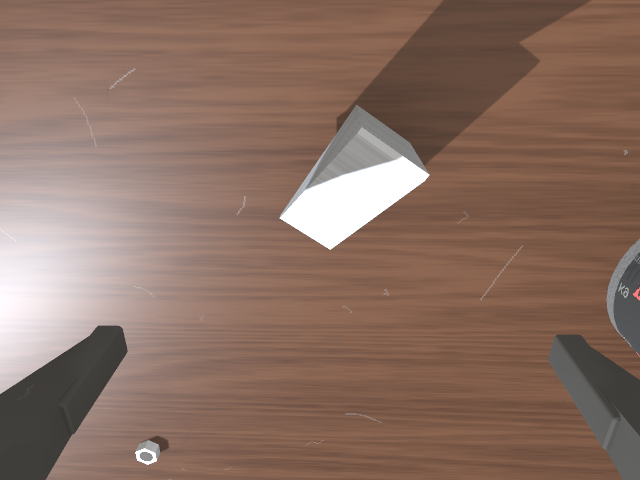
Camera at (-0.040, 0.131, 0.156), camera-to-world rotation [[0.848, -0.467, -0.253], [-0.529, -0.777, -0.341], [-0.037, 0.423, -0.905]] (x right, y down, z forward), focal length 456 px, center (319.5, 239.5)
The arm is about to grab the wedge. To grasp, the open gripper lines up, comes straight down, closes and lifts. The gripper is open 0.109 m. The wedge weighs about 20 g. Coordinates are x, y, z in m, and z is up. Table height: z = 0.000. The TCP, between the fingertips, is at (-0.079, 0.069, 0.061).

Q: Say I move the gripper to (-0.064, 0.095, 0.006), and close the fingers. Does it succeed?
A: Yes.
